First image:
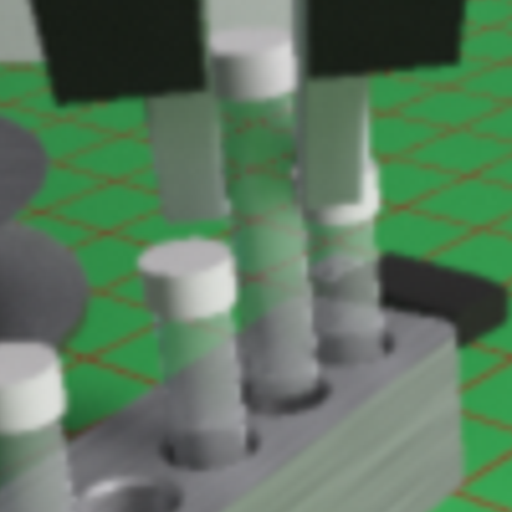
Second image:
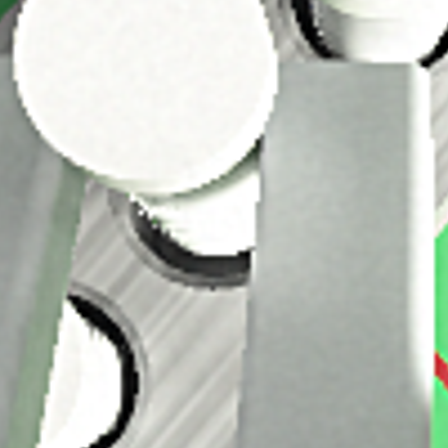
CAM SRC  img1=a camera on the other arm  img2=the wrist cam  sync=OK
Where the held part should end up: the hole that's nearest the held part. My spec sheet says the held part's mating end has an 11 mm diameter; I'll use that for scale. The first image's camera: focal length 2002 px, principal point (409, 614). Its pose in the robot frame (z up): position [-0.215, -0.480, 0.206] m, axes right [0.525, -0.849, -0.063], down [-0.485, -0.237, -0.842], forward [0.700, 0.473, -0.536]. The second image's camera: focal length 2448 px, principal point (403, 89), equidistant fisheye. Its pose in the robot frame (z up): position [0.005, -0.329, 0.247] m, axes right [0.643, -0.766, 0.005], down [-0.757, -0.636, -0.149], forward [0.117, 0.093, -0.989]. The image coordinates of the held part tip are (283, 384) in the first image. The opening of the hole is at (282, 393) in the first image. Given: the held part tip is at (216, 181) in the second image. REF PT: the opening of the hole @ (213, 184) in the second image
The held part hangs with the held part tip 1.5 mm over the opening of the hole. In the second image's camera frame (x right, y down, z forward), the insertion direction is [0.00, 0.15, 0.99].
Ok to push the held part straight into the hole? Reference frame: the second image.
Yes. It's lined up and straight, so push it straight in.

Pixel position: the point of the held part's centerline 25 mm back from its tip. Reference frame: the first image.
(267, 234)

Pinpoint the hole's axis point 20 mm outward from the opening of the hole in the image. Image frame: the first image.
(269, 275)

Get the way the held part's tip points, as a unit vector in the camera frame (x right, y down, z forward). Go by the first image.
[0.06, 0.85, 0.53]

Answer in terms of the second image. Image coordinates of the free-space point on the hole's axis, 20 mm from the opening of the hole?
(191, 150)

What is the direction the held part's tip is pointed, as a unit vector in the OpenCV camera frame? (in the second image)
[0.00, 0.16, 0.99]

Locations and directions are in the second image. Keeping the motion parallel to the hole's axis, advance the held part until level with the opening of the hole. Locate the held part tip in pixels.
(217, 183)

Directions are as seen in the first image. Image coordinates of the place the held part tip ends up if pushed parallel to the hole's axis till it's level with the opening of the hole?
(284, 393)
